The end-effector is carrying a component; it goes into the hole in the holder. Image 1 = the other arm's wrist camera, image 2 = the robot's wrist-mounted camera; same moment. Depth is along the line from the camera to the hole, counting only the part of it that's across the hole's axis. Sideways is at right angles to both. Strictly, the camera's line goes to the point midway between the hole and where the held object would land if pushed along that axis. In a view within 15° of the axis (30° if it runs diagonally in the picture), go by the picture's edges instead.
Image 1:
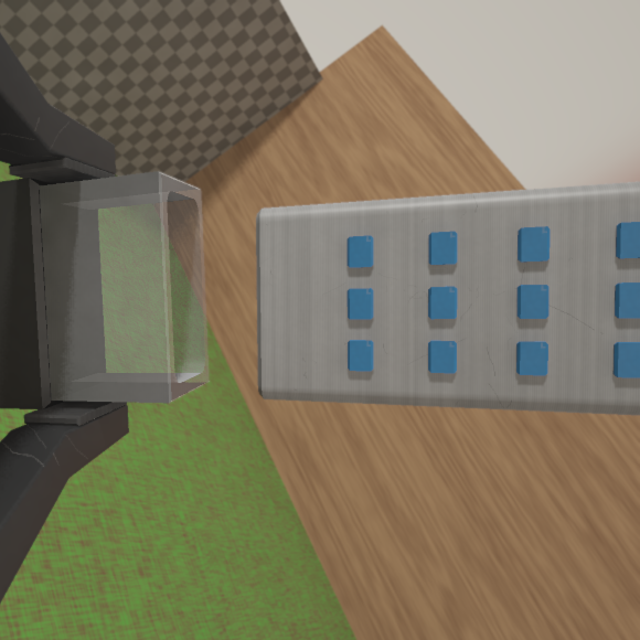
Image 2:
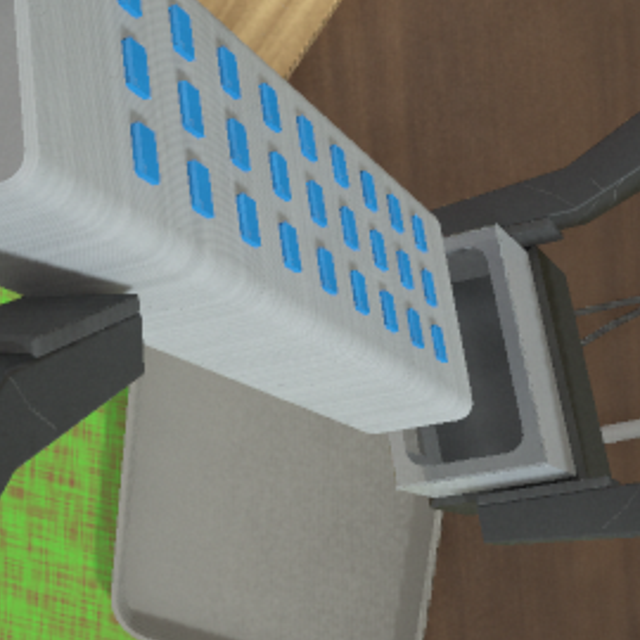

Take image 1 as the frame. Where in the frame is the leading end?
[266, 303]

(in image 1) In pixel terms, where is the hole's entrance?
[187, 287]

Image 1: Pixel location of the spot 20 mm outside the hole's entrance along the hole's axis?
[295, 281]

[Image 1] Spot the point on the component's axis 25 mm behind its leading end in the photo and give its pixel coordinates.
[413, 301]

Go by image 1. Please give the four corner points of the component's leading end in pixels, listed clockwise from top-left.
[255, 212], [273, 220], [275, 382], [258, 396]

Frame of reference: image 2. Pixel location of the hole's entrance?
[446, 355]

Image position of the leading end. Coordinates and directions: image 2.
[399, 322]

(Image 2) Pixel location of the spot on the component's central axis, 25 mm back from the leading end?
[349, 290]

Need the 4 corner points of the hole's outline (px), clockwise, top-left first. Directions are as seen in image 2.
[372, 268], [483, 242], [527, 450], [408, 469]

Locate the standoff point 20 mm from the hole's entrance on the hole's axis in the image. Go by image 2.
[412, 336]

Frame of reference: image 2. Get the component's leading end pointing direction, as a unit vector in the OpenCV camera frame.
[0.48, 0.30, 0.83]

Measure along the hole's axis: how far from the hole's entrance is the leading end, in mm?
14 mm

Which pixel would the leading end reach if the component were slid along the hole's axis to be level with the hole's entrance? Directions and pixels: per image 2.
[424, 336]

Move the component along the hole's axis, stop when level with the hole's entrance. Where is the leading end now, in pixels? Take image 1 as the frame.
[193, 306]

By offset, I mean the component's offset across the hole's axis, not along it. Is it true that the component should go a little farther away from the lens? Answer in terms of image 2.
No

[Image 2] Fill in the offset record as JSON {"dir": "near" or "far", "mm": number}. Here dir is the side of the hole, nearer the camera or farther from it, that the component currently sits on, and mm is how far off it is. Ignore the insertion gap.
{"dir": "far", "mm": 5}

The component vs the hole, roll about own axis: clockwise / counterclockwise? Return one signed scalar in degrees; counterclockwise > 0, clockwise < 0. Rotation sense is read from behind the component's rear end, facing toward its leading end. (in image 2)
0

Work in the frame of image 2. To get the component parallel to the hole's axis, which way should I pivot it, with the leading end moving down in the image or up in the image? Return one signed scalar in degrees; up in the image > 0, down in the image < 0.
1

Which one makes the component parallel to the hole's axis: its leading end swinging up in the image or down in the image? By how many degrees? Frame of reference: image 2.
1° up

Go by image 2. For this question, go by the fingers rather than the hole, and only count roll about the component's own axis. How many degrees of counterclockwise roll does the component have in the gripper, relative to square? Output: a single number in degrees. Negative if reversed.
14

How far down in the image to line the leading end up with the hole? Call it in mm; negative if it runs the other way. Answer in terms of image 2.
1

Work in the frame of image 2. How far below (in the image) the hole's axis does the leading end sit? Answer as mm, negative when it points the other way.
-1

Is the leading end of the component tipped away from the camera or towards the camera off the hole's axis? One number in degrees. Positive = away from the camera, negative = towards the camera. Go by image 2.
-1

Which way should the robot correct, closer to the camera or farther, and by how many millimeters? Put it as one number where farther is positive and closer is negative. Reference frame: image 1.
-3 mm

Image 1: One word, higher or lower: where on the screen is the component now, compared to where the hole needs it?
lower
